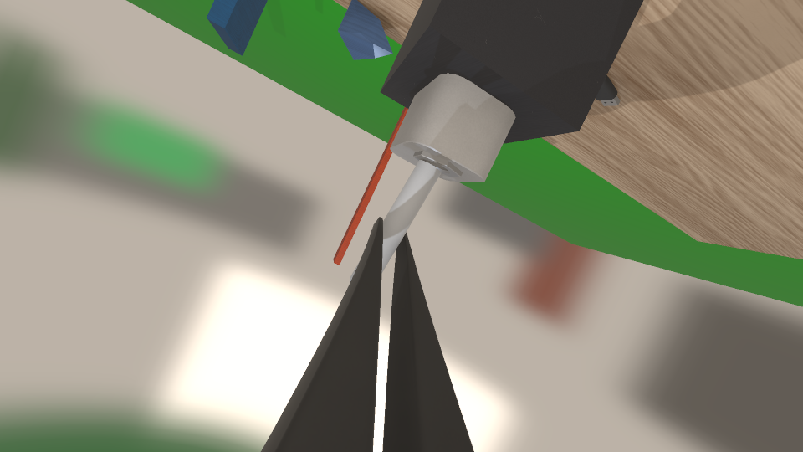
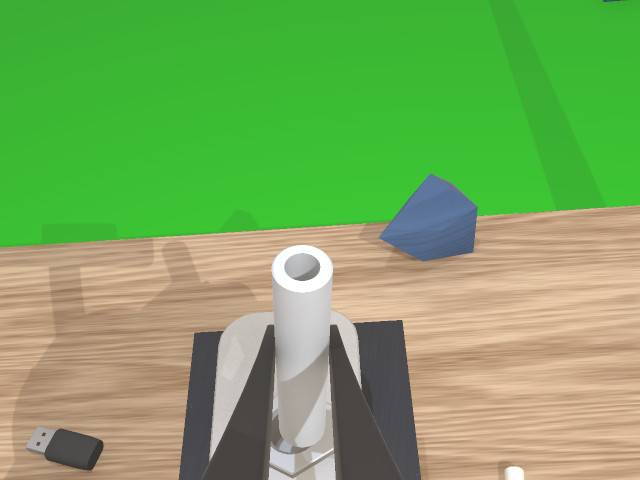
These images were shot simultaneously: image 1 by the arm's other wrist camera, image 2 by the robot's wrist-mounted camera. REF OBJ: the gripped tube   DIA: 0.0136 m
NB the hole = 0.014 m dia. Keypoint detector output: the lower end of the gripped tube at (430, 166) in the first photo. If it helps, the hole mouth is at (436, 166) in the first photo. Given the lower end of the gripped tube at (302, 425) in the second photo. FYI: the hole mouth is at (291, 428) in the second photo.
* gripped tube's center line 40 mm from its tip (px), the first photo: (391, 231)
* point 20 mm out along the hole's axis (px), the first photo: (420, 200)
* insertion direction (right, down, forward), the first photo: [0.43, -0.90, -0.03]
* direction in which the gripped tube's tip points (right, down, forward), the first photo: [0.51, -0.86, -0.01]
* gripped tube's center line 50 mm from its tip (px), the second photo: (302, 327)
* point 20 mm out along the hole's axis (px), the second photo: (284, 394)
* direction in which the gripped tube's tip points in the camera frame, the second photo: [-0.02, 0.67, 0.75]
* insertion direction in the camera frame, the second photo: [0.07, 0.66, 0.75]
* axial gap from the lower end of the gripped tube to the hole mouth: 1.7 mm
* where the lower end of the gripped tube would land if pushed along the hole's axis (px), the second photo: (302, 428)
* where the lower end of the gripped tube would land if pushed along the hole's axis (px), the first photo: (431, 163)
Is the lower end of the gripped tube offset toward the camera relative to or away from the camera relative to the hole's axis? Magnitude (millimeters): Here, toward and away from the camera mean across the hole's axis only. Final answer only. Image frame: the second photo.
toward, 0.8 mm
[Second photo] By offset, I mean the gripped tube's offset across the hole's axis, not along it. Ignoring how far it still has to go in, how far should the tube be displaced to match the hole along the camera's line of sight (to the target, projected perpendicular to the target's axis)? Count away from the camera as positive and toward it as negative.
+0.8 mm
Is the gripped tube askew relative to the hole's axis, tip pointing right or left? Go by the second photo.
left
